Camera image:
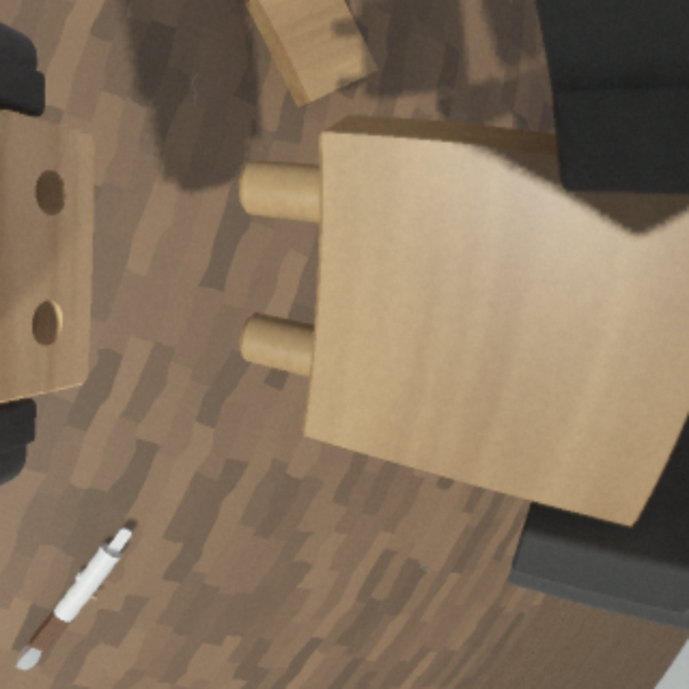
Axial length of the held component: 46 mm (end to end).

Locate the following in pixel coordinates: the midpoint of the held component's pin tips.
[248, 264]

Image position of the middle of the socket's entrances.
[49, 257]

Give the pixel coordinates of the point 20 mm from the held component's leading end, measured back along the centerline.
[439, 299]

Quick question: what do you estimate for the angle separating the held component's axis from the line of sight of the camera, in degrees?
69

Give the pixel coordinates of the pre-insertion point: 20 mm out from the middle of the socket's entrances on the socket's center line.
[193, 262]

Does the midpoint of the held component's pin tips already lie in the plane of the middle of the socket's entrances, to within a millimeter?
No

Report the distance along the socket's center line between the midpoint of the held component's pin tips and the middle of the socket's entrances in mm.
25.3 mm

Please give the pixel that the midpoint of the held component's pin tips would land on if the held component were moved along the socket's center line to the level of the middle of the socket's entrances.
[61, 258]

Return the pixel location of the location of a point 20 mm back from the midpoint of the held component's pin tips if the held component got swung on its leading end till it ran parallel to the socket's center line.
[442, 273]

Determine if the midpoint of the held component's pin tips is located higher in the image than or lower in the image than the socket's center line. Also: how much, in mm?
0.0 mm

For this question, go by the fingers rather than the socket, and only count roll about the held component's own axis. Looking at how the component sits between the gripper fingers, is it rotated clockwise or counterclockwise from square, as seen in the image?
Clockwise

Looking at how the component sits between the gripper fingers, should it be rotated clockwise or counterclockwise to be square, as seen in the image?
Counterclockwise

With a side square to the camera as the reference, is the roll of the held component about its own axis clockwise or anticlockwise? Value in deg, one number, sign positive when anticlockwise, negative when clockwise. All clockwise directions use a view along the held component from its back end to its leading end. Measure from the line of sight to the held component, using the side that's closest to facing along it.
24

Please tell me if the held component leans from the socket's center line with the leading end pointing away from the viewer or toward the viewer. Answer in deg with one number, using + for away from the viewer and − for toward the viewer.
-1

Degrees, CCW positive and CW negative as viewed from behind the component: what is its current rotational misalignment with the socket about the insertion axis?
21°

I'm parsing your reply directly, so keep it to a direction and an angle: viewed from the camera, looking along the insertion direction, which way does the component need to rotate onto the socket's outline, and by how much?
clockwise 21°

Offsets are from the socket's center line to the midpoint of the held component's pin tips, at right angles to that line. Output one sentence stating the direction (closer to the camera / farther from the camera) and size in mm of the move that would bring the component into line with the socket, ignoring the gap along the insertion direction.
Move it 2.3 mm closer to the camera.

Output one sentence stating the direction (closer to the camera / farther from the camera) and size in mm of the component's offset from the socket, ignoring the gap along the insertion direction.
The component is 2.3 mm farther from the camera.
